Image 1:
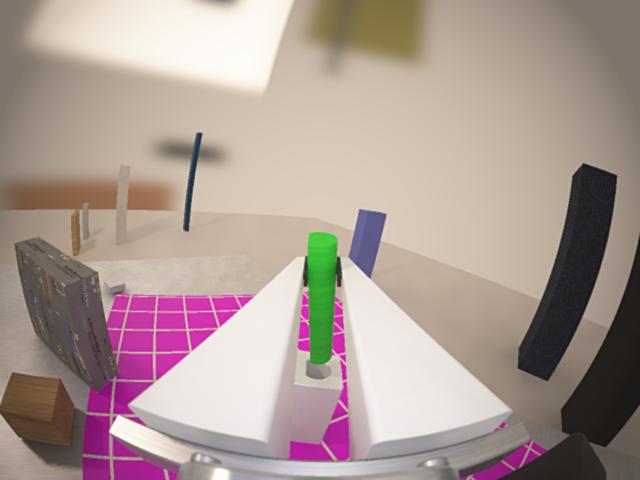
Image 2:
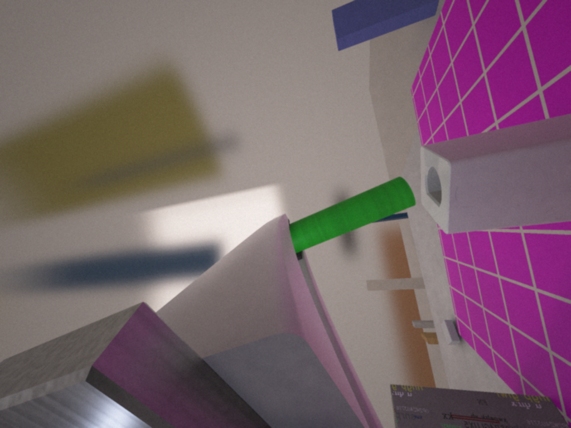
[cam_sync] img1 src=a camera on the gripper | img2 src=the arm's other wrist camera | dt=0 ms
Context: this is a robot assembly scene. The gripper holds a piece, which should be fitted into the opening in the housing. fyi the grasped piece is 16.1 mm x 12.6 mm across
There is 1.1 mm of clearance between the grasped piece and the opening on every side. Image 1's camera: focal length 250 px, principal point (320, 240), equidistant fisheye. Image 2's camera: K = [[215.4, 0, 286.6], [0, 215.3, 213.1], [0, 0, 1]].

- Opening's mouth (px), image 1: (316, 368)
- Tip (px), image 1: (318, 354)
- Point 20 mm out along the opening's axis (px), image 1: (322, 343)
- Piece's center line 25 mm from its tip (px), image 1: (318, 324)
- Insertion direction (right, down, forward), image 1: [-0.20, 0.96, 0.21]
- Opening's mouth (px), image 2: (432, 187)
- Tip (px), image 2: (405, 192)
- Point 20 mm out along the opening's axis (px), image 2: (385, 195)
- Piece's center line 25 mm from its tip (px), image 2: (355, 213)
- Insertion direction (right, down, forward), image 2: [0.94, -0.15, -0.30]
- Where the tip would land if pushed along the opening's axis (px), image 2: (431, 187)
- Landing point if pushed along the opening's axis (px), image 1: (315, 367)

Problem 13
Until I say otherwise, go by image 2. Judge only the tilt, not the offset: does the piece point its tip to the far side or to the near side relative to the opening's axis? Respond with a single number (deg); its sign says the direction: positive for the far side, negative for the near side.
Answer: +6

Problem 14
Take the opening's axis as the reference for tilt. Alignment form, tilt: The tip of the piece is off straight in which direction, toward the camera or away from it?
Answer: The tip is off straight by 6° away from the camera.

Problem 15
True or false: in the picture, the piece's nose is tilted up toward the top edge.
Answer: True
